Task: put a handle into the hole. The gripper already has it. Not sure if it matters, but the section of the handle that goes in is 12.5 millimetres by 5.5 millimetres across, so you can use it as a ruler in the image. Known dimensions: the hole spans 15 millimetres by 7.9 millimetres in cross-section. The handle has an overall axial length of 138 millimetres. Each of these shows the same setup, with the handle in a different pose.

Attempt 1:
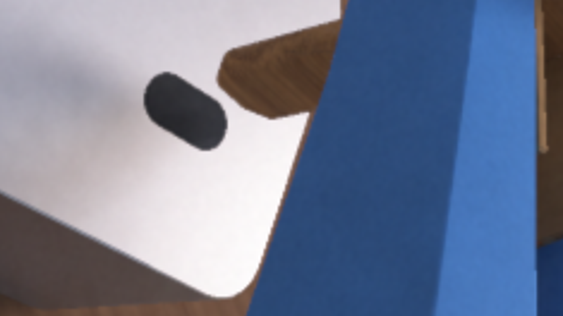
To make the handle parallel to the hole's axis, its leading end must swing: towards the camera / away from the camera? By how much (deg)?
1° towards
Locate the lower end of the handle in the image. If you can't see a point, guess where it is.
[236, 88]
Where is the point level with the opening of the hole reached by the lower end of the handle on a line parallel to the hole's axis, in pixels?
[191, 99]
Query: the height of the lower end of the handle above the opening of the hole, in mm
10.2

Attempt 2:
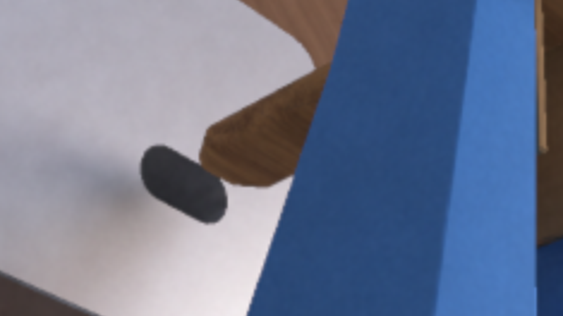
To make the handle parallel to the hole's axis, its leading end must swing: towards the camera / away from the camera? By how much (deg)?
0°
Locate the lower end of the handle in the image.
[220, 166]
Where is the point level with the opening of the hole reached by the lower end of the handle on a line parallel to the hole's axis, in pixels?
[185, 184]
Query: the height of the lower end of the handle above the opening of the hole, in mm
7.1

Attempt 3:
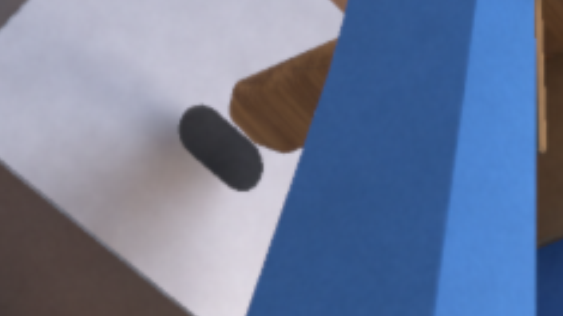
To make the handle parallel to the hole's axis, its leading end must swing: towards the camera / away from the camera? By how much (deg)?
0°
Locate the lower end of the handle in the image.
[248, 123]
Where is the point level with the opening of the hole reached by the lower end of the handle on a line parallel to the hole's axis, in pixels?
[222, 136]
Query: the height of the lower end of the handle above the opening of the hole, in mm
6.4

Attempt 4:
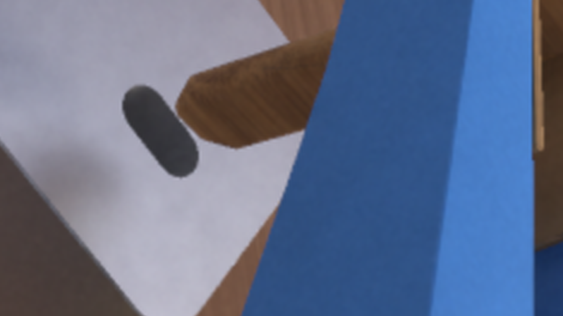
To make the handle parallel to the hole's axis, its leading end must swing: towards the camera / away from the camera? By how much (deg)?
0°
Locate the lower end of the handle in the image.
[194, 118]
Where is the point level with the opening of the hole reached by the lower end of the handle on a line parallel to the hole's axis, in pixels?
[136, 150]
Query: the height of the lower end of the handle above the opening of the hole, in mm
11.9

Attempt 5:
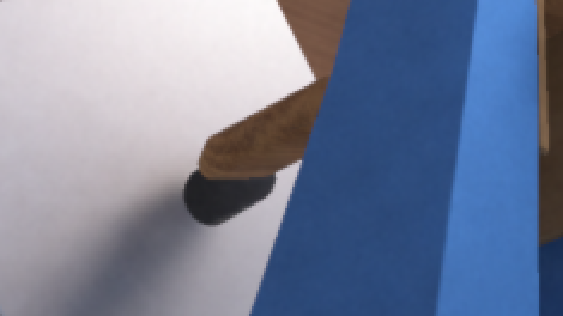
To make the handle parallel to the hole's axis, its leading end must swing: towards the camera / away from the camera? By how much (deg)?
14° away
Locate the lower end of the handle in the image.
[220, 166]
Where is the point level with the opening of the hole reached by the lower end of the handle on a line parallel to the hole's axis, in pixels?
[206, 173]
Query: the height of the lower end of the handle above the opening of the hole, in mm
3.6

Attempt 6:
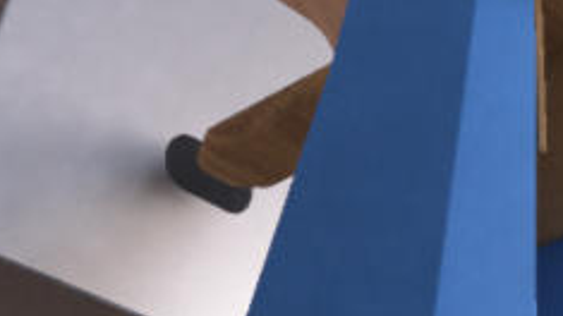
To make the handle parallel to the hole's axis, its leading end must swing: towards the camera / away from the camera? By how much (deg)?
0°
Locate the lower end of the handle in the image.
[220, 167]
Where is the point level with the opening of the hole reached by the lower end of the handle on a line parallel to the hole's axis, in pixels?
[210, 172]
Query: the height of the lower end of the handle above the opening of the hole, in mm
1.9

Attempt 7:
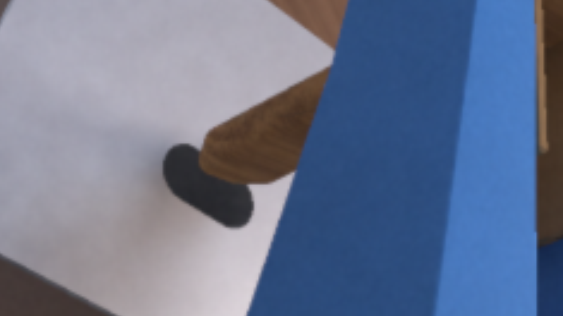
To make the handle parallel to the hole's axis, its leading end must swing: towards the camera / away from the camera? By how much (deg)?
1° away
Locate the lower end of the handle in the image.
[221, 166]
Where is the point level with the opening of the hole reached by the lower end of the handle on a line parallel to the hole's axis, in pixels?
[219, 167]
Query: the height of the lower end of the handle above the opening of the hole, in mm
0.3

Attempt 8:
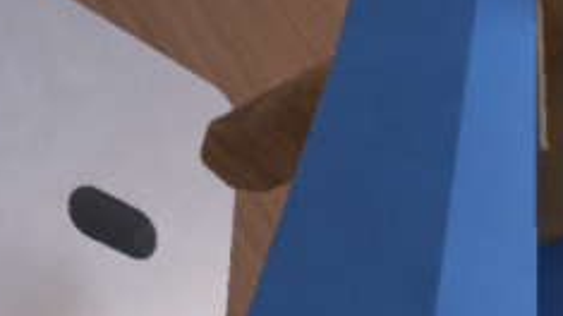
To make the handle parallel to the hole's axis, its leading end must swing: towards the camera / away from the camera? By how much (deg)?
7° towards
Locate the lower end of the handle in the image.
[220, 166]
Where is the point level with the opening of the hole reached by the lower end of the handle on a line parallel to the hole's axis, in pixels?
[123, 233]
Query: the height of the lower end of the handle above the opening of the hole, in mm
19.3
